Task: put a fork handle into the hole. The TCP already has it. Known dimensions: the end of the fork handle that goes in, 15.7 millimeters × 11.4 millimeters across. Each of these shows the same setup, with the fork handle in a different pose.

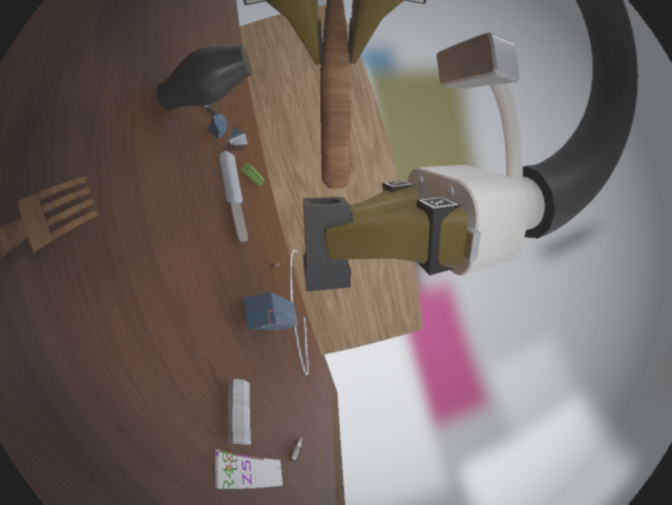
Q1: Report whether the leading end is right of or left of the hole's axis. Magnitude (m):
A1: 0.0059 m right
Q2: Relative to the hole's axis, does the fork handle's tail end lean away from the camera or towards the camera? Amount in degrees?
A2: 1 degree towards
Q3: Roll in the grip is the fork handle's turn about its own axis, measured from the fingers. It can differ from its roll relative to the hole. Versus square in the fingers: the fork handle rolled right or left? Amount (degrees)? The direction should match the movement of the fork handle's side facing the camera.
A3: 12 degrees right
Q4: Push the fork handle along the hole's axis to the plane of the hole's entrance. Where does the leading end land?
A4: (336, 201)

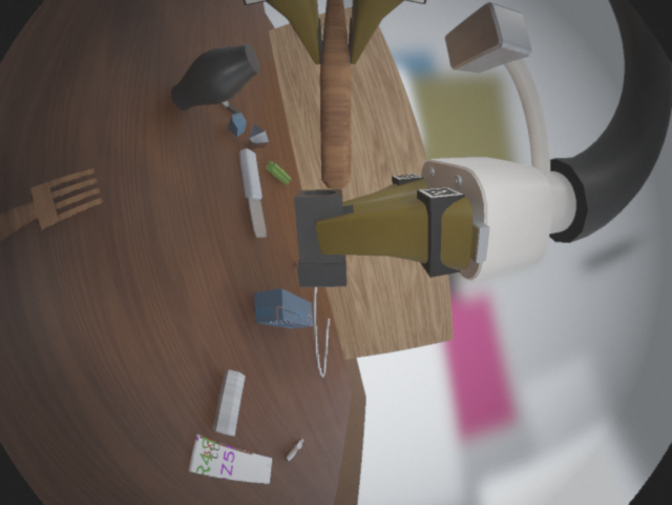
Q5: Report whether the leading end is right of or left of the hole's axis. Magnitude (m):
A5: 0.0089 m right
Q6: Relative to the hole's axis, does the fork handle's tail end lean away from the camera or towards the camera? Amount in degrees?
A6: 2 degrees towards
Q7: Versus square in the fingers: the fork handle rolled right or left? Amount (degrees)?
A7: 0 degrees
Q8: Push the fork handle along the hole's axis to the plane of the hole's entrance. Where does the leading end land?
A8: (336, 190)

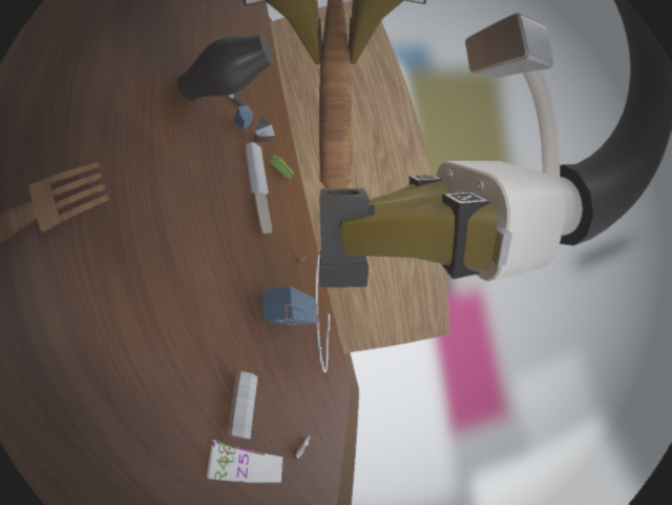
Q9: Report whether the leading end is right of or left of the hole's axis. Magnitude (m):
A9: 0.0036 m left
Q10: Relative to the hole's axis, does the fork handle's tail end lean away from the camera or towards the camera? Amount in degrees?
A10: 10 degrees away
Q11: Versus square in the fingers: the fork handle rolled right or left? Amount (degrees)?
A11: 0 degrees
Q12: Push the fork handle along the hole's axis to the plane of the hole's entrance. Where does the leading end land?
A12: (336, 194)

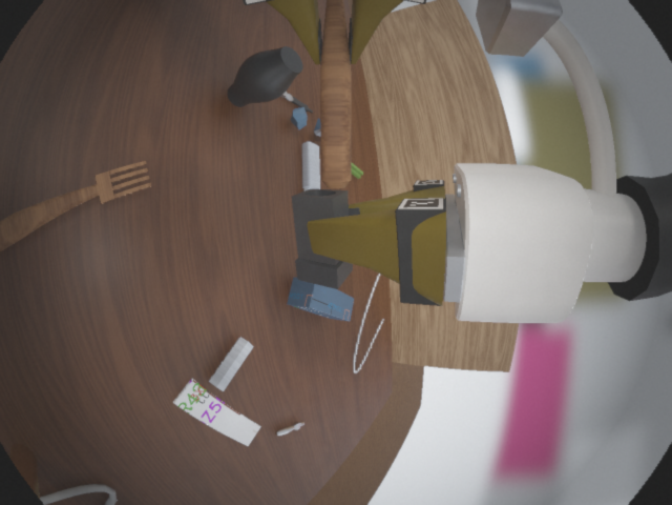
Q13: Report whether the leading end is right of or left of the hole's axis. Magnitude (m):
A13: 0.0086 m right
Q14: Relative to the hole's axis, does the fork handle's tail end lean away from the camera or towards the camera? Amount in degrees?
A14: 1 degree towards
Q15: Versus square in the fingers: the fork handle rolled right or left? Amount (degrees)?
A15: 7 degrees left
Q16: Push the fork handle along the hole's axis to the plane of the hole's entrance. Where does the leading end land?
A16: (336, 191)

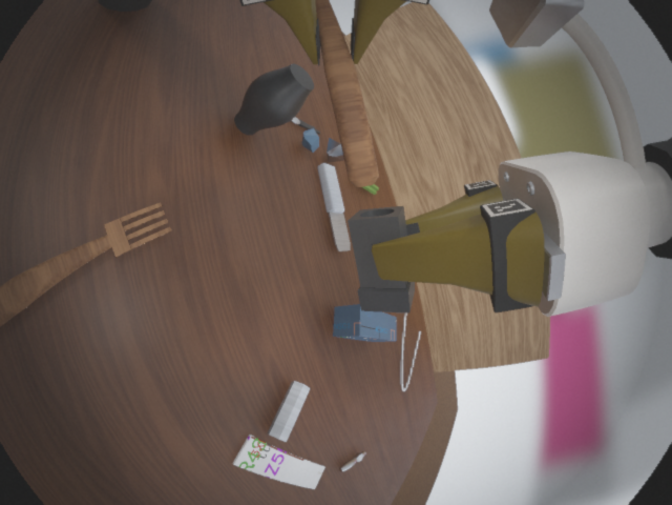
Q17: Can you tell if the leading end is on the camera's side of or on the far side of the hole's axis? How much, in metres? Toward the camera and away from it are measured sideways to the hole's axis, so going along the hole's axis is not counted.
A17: 0.0098 m to the far side
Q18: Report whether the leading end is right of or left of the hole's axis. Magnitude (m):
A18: 0.0033 m left
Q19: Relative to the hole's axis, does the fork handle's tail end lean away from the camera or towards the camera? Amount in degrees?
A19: 0 degrees
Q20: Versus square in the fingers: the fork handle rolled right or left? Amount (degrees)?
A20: 1 degree left
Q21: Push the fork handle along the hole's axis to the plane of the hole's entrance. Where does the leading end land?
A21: (369, 209)

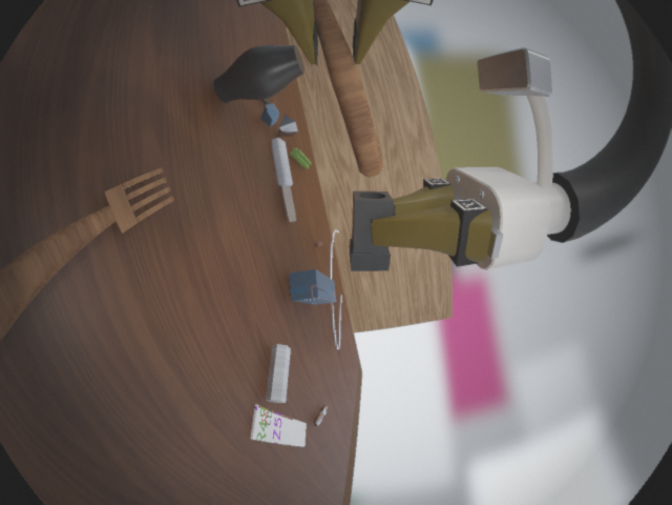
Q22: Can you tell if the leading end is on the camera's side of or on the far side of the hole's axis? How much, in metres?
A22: 0.0017 m to the far side
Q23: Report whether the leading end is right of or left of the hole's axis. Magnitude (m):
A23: 0.0004 m left
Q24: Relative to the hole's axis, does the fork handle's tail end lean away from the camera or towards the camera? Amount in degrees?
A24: 15 degrees towards
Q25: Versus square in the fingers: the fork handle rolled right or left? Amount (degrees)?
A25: 8 degrees right
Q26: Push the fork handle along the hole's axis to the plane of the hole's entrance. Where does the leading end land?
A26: (371, 194)

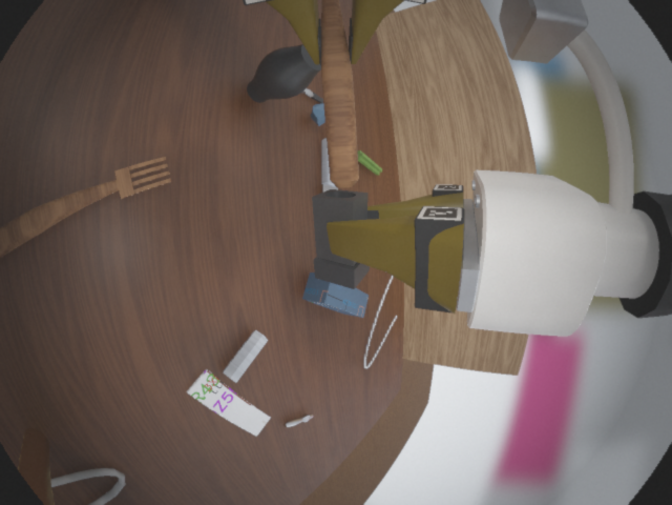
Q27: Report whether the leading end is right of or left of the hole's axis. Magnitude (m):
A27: 0.0025 m right
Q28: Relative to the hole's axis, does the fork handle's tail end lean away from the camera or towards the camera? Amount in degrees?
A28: 1 degree towards
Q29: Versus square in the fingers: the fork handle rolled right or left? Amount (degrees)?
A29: 5 degrees left
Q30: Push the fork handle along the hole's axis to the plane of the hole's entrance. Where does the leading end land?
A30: (345, 192)

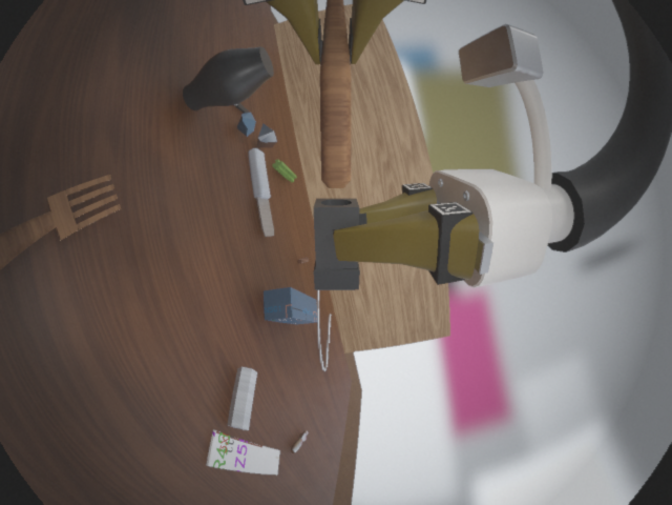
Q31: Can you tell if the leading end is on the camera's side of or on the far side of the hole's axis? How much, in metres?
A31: 0.0000 m
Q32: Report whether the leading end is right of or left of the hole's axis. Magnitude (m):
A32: 0.0000 m
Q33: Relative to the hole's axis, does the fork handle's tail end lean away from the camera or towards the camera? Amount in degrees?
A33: 0 degrees
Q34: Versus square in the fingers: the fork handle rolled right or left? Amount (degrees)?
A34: 0 degrees
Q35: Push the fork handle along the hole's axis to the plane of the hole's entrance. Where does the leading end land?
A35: (336, 202)
